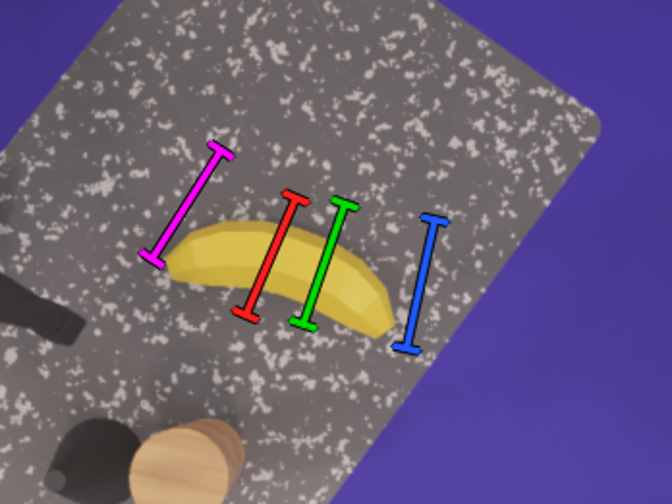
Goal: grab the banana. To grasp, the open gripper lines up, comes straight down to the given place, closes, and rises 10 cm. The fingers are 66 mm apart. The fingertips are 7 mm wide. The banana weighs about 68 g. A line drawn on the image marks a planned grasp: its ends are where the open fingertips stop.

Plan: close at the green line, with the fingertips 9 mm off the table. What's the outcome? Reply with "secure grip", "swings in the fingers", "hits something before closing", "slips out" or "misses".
secure grip
